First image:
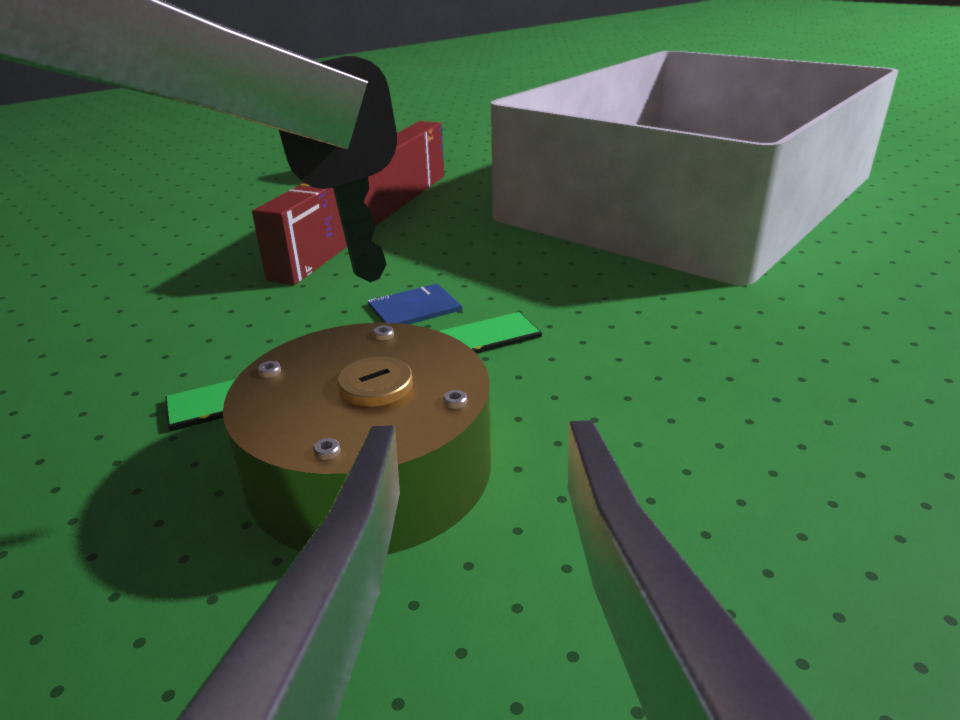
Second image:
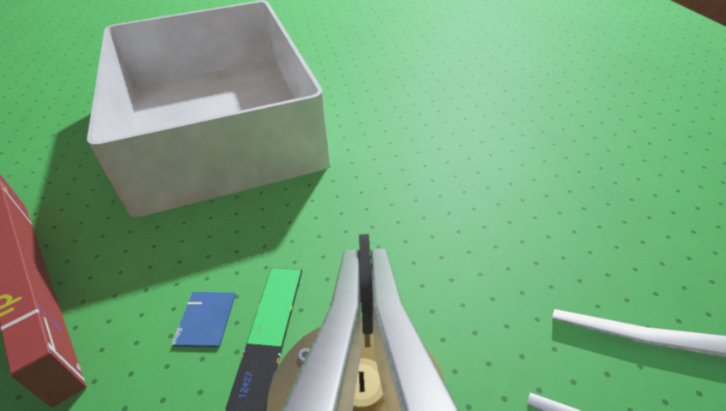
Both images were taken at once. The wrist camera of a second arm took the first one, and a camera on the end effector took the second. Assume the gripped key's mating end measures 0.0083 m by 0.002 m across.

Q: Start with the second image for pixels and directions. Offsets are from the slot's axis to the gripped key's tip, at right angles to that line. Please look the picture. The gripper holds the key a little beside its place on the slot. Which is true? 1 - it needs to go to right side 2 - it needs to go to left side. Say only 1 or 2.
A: 2
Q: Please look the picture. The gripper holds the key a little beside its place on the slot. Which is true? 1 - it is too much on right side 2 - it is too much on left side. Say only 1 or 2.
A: 1
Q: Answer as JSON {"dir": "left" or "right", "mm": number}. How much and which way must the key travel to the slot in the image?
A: {"dir": "left", "mm": 3.2}
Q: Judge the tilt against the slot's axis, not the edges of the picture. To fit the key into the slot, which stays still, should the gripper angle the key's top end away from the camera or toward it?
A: Angle the top end 6 degrees away from the camera.
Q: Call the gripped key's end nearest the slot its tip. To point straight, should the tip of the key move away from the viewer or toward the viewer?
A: toward
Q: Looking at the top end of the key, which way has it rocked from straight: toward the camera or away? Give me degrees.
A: Toward the camera, 6°
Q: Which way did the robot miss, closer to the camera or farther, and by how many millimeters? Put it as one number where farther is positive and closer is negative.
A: +1.4 mm
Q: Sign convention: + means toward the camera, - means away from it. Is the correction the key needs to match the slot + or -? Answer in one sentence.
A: The correction is +.
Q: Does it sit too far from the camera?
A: Yes.
